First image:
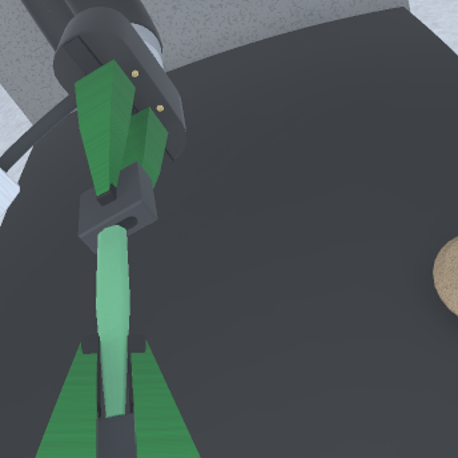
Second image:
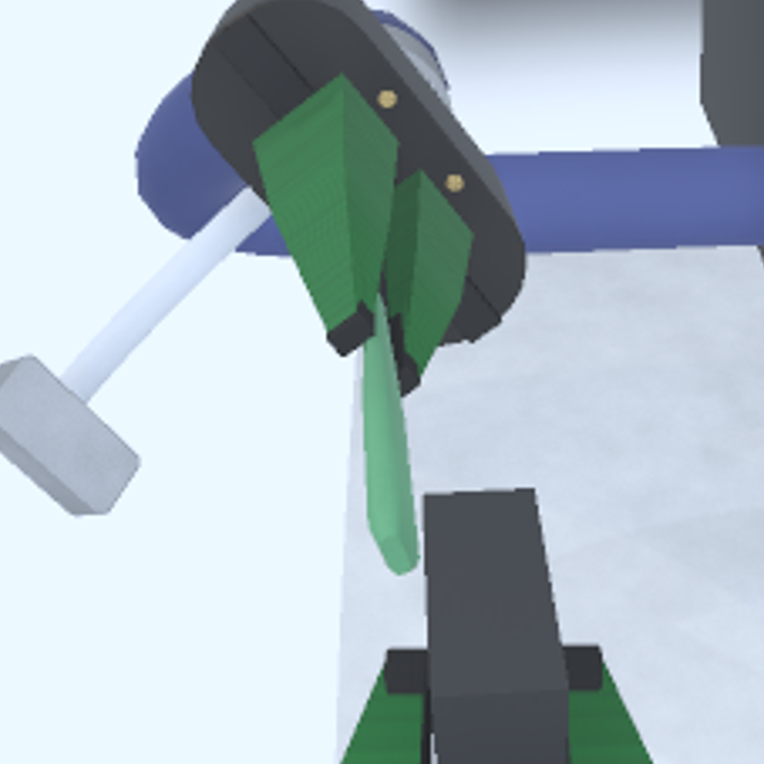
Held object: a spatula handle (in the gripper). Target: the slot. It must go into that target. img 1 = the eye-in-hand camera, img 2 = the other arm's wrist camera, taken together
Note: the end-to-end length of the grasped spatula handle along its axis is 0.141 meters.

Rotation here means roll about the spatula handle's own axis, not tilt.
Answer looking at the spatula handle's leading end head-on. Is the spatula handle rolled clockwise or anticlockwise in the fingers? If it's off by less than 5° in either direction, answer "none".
Clockwise
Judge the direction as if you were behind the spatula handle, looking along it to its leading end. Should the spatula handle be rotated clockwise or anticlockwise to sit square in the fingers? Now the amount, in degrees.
Clockwise, 17.3°
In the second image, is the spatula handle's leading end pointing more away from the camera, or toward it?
Toward
